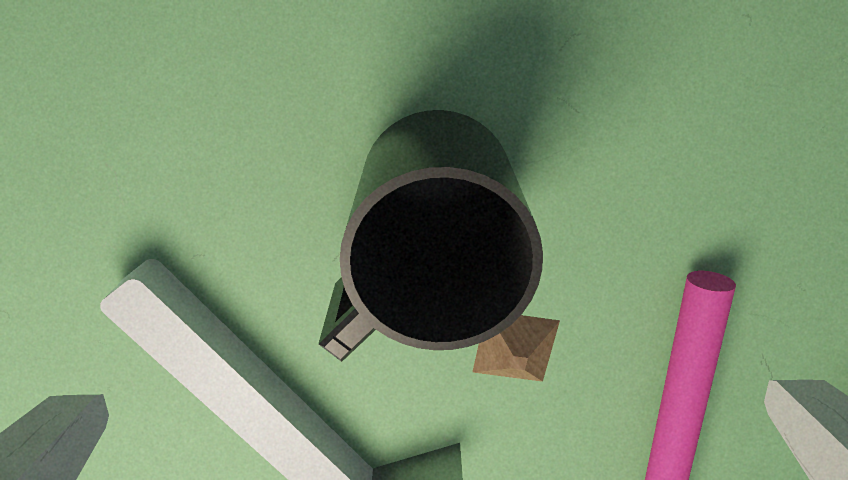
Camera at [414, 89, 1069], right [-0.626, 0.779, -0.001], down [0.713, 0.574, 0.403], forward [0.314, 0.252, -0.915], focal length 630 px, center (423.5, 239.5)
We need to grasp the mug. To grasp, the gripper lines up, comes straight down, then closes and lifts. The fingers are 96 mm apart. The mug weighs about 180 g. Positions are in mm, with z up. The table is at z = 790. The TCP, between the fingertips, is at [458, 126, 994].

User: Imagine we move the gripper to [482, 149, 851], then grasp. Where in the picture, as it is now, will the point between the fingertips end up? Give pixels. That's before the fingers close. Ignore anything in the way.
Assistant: [436, 226]

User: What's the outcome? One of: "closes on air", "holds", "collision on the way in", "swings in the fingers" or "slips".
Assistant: holds

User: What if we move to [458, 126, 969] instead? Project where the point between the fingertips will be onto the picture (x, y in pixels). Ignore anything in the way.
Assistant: [433, 310]

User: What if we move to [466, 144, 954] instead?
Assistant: [472, 344]

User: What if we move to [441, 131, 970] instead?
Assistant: [515, 260]

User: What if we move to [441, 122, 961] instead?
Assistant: [472, 208]
